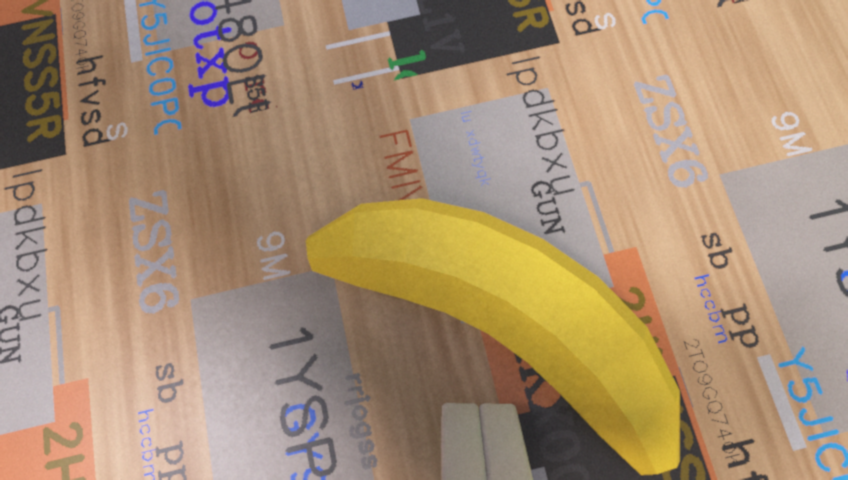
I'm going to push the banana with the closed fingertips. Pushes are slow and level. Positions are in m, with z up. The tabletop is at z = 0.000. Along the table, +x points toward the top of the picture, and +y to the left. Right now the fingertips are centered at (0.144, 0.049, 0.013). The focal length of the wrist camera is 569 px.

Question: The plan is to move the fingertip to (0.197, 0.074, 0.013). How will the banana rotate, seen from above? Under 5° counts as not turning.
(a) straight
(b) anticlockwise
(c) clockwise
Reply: c

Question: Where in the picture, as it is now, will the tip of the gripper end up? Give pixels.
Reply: (392, 247)

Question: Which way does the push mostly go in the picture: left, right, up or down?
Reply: up

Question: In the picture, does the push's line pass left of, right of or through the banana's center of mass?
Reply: Left of it

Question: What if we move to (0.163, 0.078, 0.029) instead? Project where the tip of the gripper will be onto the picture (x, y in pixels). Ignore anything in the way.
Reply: (367, 358)

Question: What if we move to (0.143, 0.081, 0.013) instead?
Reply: (363, 436)

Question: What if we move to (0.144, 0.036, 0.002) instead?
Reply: (520, 433)
